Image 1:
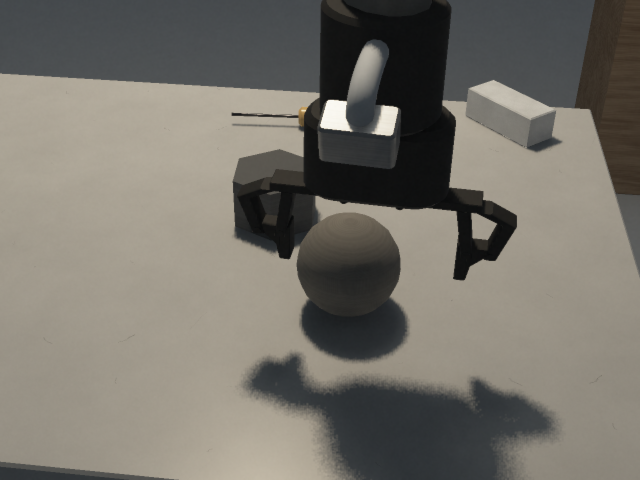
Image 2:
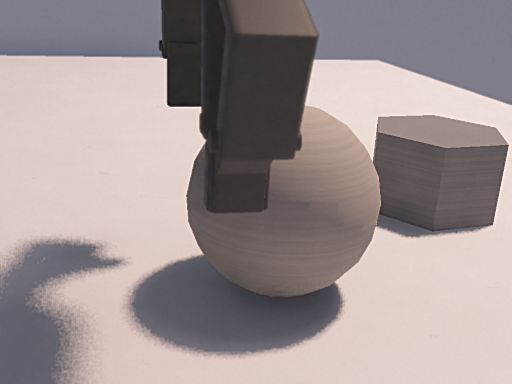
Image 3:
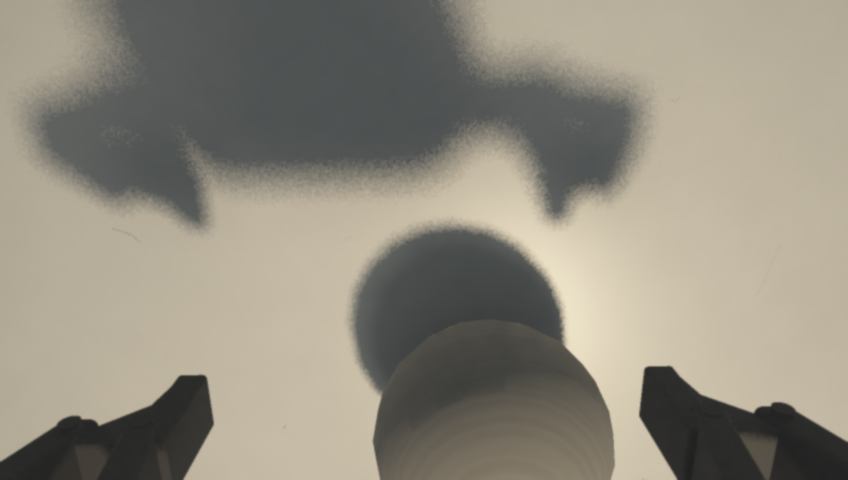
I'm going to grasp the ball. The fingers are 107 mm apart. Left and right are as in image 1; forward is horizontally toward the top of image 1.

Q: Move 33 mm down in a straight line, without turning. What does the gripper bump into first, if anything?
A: Nothing
